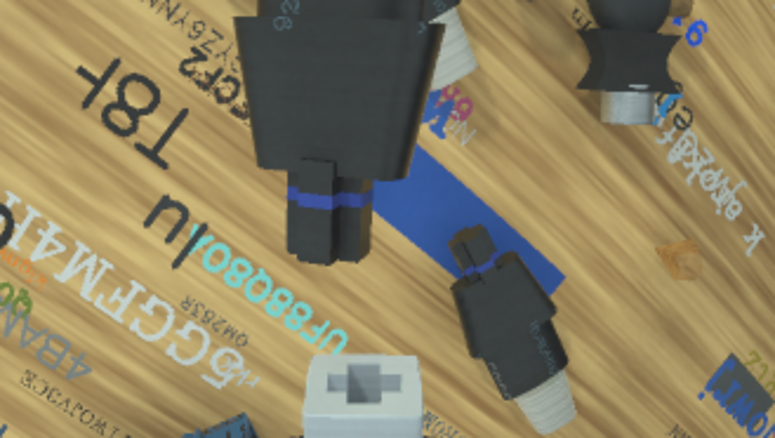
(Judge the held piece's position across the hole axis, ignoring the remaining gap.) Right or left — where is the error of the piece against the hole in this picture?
Left

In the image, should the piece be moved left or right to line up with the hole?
Right

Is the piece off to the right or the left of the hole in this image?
The left

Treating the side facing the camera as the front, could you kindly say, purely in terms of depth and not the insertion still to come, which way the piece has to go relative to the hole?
Toward the front

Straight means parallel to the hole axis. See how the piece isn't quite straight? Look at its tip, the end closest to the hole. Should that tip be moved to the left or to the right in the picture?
Right

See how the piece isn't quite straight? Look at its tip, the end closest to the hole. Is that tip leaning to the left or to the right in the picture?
Left

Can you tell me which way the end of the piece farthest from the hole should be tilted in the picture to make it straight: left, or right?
Left

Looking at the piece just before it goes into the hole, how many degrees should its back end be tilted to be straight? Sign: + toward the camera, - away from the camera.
+6.0°

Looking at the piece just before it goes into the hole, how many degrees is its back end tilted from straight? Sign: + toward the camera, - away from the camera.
-6.0°
